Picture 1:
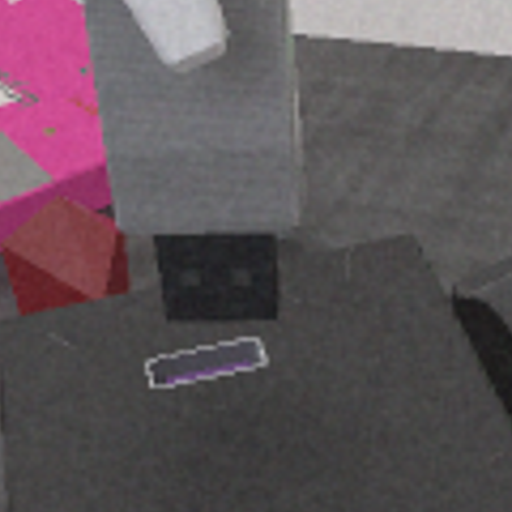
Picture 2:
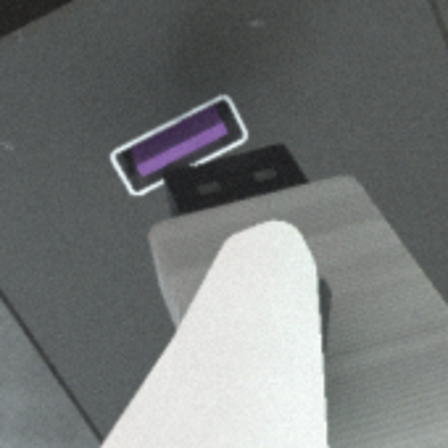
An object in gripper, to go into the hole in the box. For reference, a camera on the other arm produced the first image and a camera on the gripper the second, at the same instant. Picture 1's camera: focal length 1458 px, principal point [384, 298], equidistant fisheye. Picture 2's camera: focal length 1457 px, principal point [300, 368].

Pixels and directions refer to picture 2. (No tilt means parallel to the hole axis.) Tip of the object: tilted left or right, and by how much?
Left by 2°

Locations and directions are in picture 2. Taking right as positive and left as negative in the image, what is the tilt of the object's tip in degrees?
-2°

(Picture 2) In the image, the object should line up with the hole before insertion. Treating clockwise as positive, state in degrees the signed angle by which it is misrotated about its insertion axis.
+16°

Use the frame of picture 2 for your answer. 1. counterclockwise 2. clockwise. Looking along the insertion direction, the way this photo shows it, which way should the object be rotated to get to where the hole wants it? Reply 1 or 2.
1

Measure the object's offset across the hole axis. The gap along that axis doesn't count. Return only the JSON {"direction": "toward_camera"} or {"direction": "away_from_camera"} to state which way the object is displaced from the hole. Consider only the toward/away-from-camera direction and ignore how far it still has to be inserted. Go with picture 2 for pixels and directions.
{"direction": "away_from_camera"}

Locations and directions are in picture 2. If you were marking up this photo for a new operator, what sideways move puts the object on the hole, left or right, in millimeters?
Left, 3.0 mm

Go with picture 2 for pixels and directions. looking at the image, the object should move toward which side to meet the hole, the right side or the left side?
the left side

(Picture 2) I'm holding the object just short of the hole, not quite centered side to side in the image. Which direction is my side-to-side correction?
Leftward.

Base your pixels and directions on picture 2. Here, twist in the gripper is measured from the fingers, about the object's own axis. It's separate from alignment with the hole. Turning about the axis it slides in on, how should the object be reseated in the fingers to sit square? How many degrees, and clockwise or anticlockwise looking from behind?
15 degrees anticlockwise

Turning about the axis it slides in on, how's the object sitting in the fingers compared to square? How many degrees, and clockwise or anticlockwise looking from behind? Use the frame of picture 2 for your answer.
15 degrees clockwise

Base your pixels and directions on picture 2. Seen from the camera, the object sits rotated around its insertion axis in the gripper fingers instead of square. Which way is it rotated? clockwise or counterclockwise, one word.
clockwise
